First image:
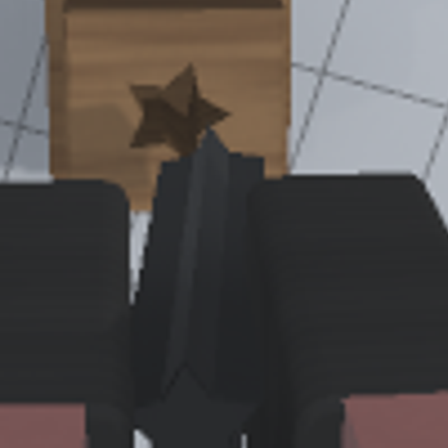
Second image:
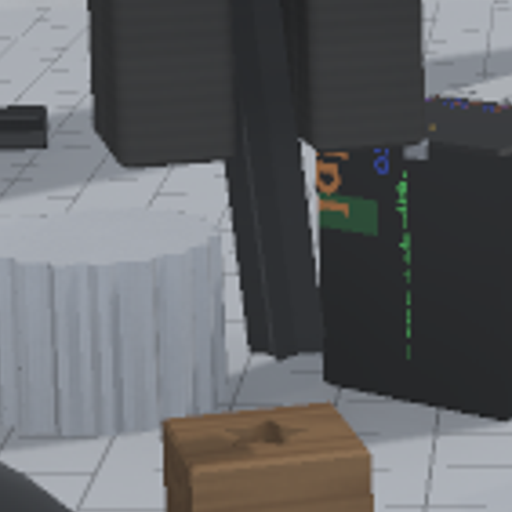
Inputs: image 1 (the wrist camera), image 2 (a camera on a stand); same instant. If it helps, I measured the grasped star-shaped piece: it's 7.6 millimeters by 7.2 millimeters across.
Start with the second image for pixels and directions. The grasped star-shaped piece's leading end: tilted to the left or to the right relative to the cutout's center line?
right
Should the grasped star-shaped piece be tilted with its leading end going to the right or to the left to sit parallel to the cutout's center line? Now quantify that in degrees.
5 deg left
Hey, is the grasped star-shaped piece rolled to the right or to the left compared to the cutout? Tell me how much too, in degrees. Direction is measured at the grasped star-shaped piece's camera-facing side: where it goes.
22 deg right
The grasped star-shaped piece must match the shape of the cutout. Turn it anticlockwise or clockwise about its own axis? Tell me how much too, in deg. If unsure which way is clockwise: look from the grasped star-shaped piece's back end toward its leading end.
22 deg clockwise
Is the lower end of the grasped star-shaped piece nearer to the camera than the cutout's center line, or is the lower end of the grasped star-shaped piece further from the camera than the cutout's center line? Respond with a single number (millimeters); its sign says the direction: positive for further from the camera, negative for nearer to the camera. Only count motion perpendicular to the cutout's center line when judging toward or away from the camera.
-1.3
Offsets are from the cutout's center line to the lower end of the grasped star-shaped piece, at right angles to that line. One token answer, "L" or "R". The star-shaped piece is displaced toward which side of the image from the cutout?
R
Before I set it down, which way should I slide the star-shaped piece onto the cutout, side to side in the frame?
Left
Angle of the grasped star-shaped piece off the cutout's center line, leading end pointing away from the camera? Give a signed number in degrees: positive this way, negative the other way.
1
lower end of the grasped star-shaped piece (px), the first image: [213, 174]
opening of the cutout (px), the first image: [174, 115]
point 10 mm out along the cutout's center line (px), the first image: [179, 159]
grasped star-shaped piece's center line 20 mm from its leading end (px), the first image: [202, 290]
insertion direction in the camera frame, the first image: [-0.01, -0.21, 0.98]
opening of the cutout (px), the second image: [264, 433]
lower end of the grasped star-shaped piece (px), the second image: [291, 349]
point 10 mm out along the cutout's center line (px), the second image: [260, 331]
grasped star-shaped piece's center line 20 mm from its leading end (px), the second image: [264, 144]
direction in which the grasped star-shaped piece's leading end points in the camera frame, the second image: [0.12, 0.98, 0.16]
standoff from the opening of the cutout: 8.5 mm
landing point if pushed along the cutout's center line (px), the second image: [294, 436]
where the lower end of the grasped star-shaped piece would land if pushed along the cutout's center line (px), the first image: [207, 136]
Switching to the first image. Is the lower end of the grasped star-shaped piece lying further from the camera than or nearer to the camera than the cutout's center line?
further
